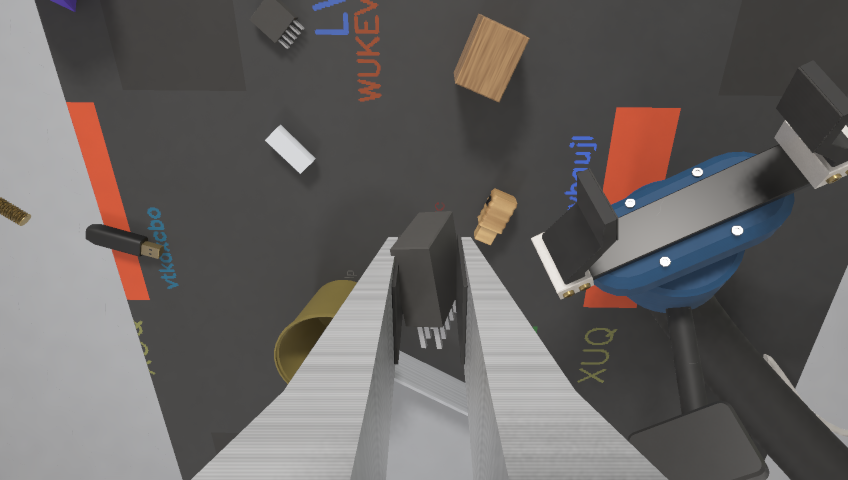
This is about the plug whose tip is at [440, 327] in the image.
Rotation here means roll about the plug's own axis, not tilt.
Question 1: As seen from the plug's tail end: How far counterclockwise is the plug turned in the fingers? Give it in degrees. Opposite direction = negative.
-16
